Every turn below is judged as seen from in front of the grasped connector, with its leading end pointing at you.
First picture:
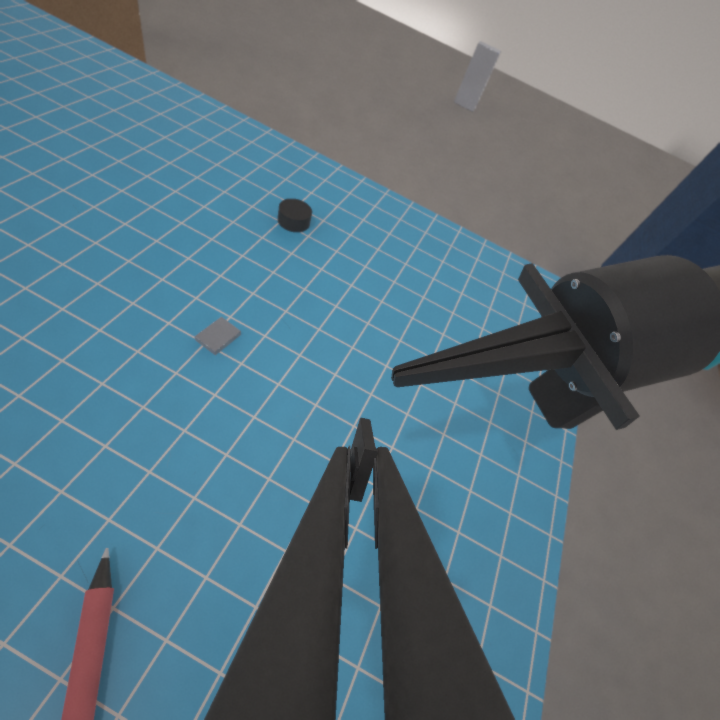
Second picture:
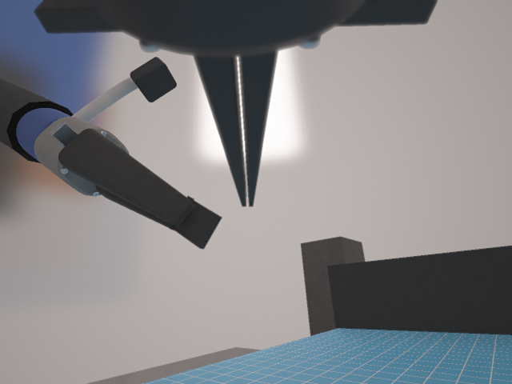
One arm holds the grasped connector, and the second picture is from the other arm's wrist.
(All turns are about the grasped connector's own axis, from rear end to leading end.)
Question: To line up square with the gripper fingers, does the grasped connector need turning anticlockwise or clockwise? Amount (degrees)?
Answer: Clockwise, 15°
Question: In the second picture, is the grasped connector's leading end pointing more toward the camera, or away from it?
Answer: Toward
